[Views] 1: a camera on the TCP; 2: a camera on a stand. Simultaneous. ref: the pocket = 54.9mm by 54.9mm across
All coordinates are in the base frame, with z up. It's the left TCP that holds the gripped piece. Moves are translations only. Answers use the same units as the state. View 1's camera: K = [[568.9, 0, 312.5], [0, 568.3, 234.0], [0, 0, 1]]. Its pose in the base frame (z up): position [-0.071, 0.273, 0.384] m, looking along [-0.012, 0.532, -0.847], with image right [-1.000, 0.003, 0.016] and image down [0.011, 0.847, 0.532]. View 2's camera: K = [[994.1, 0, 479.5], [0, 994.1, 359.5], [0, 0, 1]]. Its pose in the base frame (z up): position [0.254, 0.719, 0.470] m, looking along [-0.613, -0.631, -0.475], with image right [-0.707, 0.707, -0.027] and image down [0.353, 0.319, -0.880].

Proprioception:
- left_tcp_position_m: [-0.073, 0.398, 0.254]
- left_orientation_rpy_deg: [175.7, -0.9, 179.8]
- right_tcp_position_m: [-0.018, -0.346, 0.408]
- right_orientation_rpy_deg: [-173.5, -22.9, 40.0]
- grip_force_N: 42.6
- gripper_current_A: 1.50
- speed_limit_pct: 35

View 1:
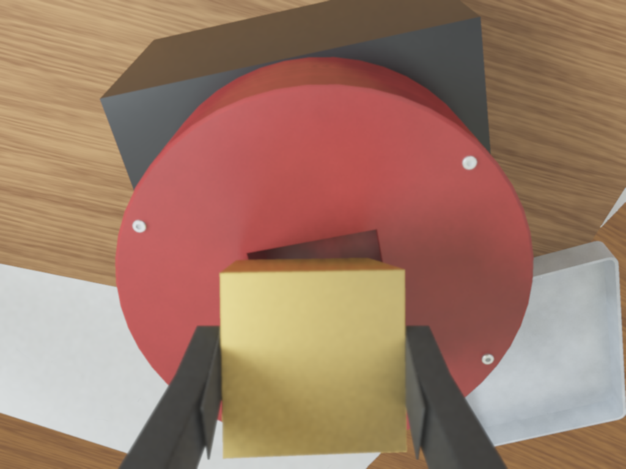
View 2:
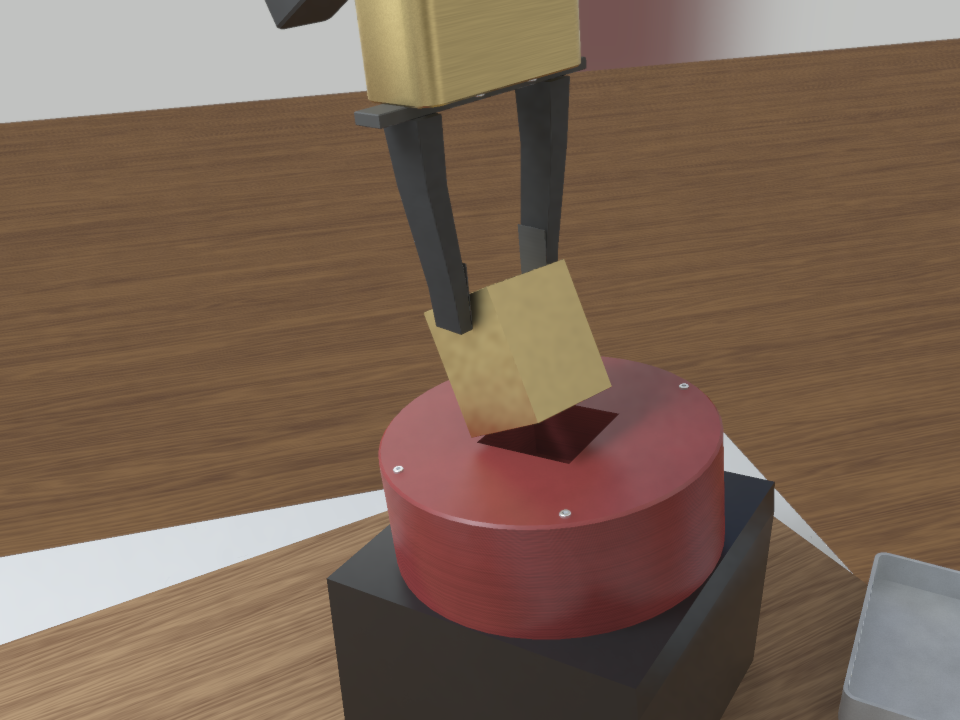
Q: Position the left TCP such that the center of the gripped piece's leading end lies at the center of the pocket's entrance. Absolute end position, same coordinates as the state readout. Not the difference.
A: [-0.082, 0.395, 0.239]
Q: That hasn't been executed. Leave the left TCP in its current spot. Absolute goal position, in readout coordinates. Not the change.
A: [-0.073, 0.398, 0.254]
